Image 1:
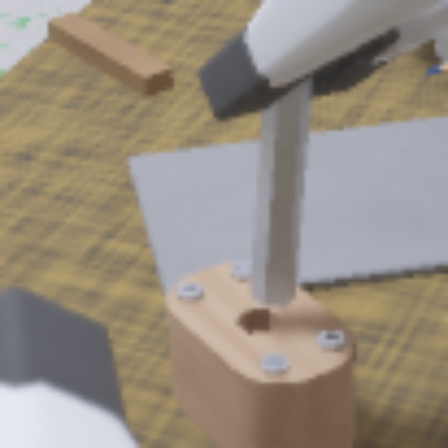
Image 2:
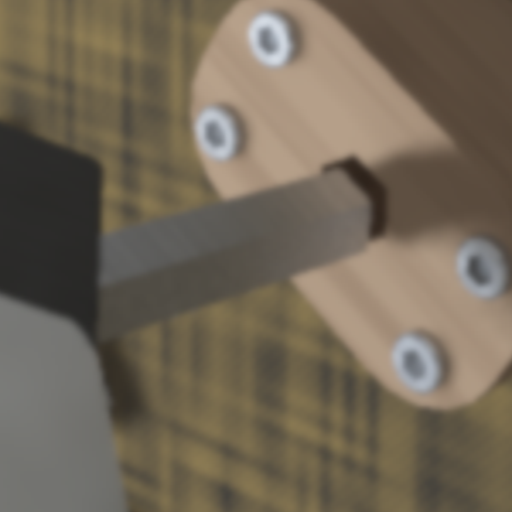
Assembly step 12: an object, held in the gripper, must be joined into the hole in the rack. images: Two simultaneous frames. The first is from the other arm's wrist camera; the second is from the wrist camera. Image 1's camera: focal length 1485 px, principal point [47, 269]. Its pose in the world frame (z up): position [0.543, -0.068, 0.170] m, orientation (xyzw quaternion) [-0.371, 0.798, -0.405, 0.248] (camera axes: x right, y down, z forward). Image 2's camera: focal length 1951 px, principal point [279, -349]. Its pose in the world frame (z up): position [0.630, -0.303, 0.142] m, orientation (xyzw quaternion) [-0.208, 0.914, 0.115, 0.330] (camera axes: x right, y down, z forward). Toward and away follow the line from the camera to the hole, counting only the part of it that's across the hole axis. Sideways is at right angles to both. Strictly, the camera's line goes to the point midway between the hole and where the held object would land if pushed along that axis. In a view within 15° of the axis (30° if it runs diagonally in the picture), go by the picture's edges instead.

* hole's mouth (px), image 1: [258, 321]
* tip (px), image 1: [272, 299]
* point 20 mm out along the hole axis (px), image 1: [256, 221]
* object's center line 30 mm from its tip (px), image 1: [284, 134]
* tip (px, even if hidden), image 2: [338, 215]
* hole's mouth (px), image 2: [353, 201]
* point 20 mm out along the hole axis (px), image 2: [184, 278]
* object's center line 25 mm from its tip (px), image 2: [122, 282]
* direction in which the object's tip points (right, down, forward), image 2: [0.62, 0.04, 0.78]
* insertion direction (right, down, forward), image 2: [0.65, -0.07, 0.76]
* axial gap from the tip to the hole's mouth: 4.7 mm
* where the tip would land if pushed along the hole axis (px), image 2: [374, 198]
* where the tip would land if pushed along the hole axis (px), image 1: [272, 321]

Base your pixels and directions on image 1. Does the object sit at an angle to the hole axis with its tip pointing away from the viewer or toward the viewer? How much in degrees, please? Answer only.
toward, 5°

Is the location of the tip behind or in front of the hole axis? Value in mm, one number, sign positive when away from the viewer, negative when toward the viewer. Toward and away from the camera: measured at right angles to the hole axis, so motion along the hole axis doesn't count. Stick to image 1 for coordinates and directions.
-0.1

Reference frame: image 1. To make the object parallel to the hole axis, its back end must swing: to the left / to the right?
left

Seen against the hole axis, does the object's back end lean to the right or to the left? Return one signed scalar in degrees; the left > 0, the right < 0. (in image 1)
-4

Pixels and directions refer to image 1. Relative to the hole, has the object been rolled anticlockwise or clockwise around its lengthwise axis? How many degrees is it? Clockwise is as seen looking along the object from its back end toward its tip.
anticlockwise, 2°

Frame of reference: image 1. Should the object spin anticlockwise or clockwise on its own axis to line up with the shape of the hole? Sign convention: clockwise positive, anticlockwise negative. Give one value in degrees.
+2

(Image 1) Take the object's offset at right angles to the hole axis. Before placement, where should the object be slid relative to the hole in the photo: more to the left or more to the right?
It should be slid more to the left.

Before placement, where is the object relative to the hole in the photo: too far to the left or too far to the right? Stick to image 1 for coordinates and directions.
It's too far to the right.
